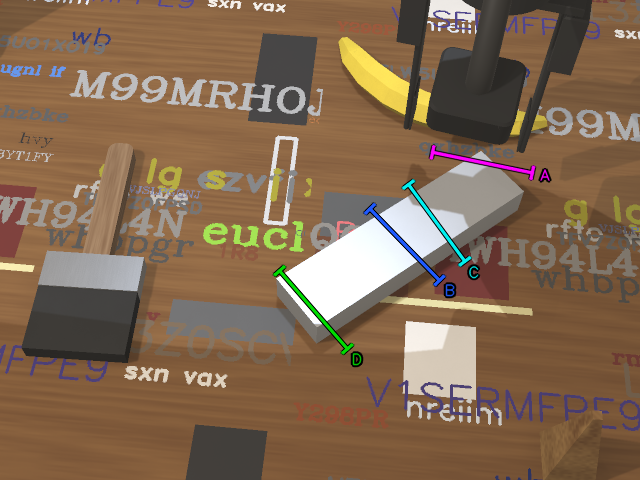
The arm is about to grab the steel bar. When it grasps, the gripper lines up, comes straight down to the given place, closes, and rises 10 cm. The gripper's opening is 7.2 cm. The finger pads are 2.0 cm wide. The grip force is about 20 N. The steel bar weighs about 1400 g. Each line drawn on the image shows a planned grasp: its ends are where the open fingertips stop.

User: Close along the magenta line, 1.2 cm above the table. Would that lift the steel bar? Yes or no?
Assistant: No
